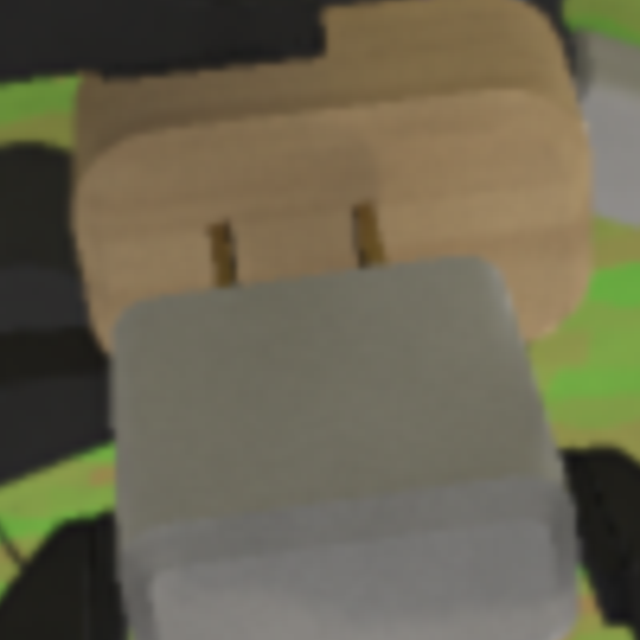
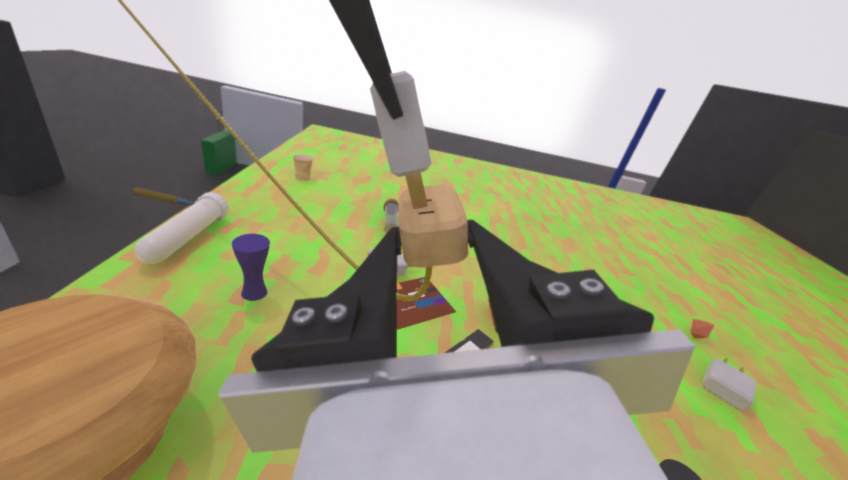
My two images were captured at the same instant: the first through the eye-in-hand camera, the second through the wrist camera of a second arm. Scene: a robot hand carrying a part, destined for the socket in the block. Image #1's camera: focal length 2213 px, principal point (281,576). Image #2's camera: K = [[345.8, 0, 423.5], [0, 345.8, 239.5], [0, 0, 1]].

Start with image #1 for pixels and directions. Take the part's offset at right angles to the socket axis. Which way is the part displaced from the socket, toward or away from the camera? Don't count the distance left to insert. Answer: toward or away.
toward

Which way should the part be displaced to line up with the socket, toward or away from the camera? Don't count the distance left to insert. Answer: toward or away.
away

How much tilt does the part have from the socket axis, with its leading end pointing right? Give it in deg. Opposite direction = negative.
-1

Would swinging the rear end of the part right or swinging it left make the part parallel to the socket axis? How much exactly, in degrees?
left, 1°

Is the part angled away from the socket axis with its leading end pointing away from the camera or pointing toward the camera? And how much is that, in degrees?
away, 6°

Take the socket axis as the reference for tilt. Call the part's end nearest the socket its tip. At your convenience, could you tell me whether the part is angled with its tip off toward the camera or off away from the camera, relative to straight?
Away

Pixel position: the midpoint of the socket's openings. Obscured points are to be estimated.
(295,245)

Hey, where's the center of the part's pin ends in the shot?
(294,242)

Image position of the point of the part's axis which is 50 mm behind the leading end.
(354,602)

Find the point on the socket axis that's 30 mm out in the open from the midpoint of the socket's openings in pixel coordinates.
(322,472)

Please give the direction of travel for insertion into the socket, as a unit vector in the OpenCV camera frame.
[-0.07, -0.70, 0.71]

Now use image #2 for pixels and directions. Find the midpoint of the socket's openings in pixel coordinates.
(425,206)

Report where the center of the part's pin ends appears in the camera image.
(419,201)

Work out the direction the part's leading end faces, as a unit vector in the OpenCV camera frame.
[0.20, 0.86, 0.48]

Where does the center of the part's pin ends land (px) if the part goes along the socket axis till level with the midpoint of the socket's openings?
(420,207)

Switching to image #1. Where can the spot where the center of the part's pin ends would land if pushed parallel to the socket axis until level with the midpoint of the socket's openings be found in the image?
(292,225)

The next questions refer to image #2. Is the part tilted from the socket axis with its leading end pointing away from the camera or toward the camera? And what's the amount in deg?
toward, 1°
